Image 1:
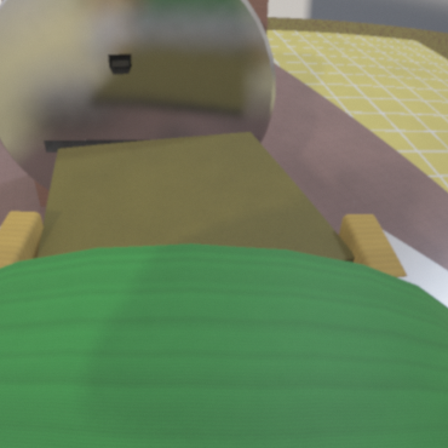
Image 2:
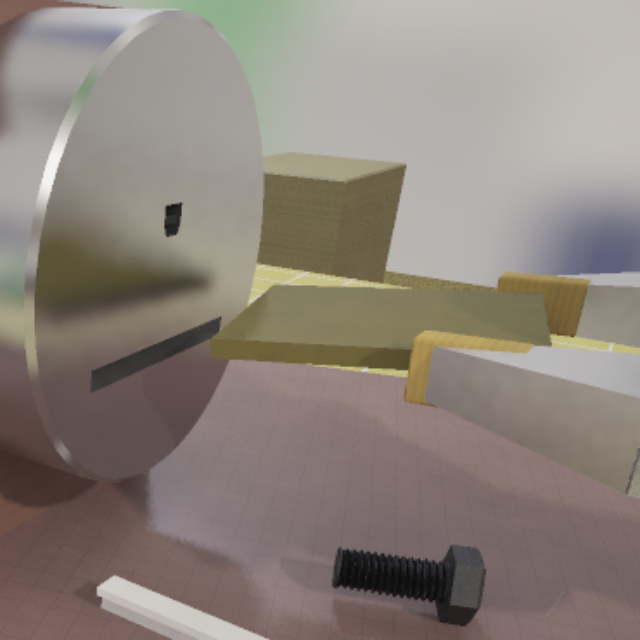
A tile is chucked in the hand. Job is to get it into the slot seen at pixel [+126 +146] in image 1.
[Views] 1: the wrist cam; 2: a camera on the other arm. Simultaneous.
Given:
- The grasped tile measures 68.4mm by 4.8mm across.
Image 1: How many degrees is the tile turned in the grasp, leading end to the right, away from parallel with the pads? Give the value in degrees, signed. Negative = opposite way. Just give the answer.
-12
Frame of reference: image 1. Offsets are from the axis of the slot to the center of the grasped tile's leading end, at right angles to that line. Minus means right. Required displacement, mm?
11 mm
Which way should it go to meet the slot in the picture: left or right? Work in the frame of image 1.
Left
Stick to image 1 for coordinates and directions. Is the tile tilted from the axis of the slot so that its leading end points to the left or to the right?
left
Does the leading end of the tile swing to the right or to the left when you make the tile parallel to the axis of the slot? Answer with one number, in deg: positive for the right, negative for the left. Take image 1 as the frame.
10
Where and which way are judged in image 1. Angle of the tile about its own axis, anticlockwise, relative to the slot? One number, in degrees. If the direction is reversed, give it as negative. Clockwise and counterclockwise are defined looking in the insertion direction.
0
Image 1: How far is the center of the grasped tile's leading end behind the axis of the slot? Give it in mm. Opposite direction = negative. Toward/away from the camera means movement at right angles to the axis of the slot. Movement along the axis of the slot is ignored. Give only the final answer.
-13
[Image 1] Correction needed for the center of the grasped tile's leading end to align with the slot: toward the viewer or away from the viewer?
away
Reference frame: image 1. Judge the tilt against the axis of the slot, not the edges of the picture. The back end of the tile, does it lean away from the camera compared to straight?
No
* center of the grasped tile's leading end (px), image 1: (156, 145)
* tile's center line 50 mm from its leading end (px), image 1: (182, 225)
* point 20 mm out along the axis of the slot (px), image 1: (119, 173)
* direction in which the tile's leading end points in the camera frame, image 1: [-0.16, -0.44, 0.88]
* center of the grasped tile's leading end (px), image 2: (245, 317)
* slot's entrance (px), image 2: (162, 350)
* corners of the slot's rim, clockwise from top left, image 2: (91, 371), (221, 316), (219, 334), (90, 393)
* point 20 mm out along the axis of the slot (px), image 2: (227, 366)
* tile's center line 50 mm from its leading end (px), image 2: (439, 325)
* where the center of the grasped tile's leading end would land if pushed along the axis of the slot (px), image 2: (190, 305)
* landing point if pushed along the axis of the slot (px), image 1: (160, 123)
